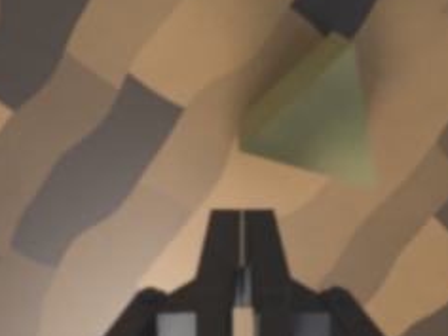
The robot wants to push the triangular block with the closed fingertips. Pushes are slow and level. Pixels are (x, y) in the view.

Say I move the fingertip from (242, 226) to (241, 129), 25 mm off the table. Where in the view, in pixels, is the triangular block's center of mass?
(315, 115)

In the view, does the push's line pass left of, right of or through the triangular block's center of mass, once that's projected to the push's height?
Left of it

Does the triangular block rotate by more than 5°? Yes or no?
Yes
